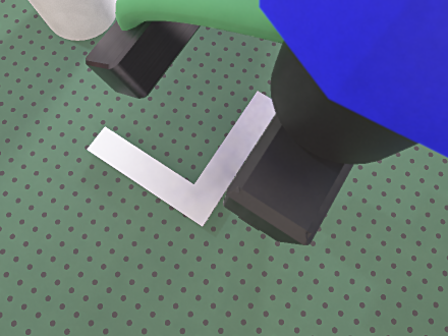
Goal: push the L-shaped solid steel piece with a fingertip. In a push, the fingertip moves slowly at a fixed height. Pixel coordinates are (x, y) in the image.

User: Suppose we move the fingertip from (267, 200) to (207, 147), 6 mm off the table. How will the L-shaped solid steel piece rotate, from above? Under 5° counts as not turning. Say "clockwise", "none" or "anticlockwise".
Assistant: anticlockwise
